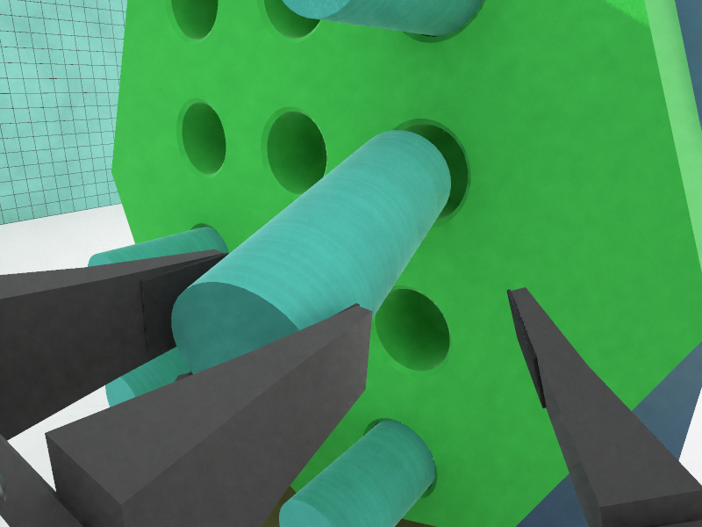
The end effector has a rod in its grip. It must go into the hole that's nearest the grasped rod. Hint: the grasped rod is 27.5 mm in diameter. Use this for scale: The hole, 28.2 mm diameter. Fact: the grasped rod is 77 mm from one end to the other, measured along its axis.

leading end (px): (401, 180)
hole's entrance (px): (420, 175)
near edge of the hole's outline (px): (463, 163)
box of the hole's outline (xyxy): [380, 124, 465, 223]
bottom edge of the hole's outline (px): (431, 222)
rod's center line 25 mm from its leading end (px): (366, 218)
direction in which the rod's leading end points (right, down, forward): [0.40, -0.49, 0.78]
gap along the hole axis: 10.4 mm
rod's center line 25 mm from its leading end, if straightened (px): (343, 195)
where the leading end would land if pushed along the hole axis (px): (420, 175)
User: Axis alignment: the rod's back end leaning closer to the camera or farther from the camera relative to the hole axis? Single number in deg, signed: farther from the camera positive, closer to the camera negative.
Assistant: -9
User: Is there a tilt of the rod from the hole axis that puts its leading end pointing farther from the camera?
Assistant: yes
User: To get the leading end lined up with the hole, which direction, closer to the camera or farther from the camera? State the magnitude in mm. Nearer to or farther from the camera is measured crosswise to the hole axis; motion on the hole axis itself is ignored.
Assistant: 0.1 mm farther
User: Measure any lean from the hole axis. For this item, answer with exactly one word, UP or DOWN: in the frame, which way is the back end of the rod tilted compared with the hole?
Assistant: DOWN
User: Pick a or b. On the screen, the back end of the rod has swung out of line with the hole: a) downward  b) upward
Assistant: a
